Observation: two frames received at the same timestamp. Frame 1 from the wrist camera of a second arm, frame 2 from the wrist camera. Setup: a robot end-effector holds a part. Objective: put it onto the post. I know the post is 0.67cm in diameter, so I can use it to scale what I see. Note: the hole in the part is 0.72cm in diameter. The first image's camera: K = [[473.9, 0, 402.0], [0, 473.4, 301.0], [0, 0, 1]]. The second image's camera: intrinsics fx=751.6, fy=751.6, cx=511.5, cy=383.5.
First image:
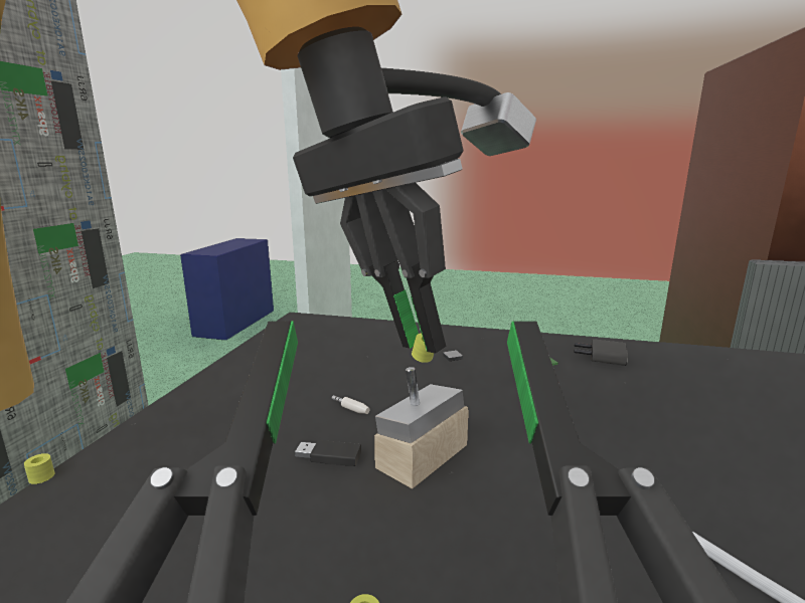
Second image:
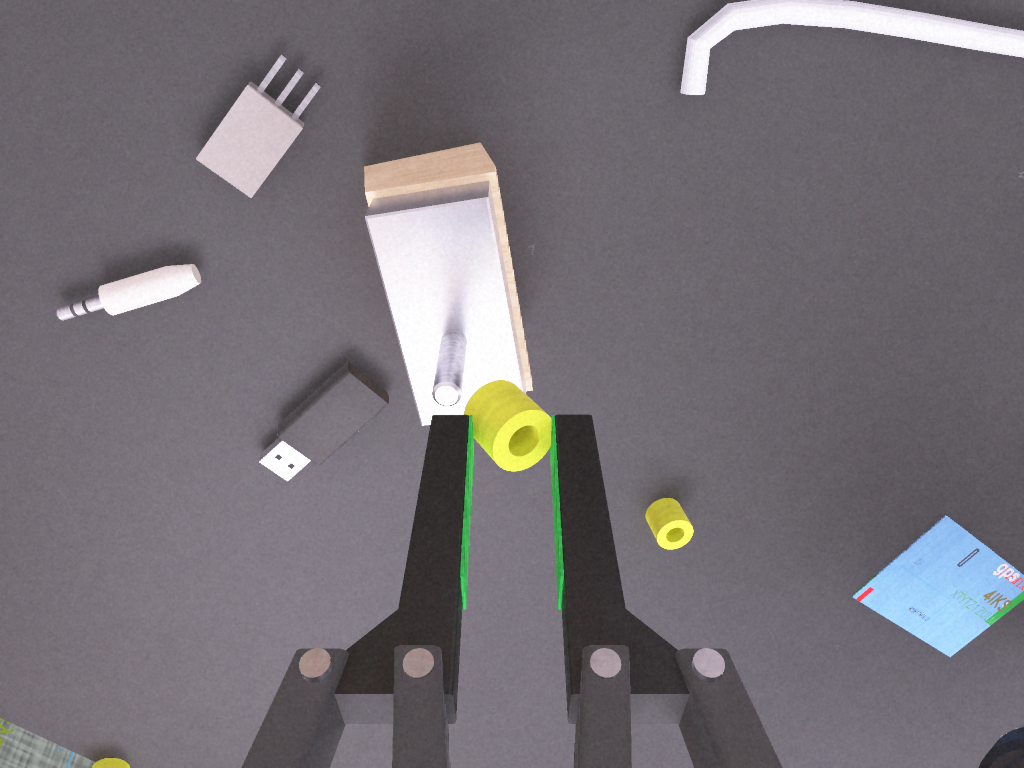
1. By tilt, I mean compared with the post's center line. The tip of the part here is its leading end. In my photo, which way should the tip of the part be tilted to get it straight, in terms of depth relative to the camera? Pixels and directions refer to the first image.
Toward the camera
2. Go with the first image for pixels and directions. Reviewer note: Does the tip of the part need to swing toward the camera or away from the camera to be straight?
The tip needs to swing 23° toward the camera.
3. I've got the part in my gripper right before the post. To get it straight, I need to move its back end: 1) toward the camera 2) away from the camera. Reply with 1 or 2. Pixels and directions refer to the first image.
2
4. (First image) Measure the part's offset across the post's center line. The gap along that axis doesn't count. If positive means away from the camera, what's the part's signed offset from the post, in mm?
-6.5 mm
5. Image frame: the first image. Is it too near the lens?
Yes
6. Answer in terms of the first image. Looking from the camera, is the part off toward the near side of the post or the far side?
Near side
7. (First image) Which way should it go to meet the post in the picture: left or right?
Left
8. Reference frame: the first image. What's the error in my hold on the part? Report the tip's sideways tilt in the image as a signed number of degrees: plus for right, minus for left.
-18°
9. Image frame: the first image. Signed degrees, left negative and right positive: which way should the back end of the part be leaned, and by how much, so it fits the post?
-18°
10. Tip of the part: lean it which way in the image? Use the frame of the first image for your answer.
Right
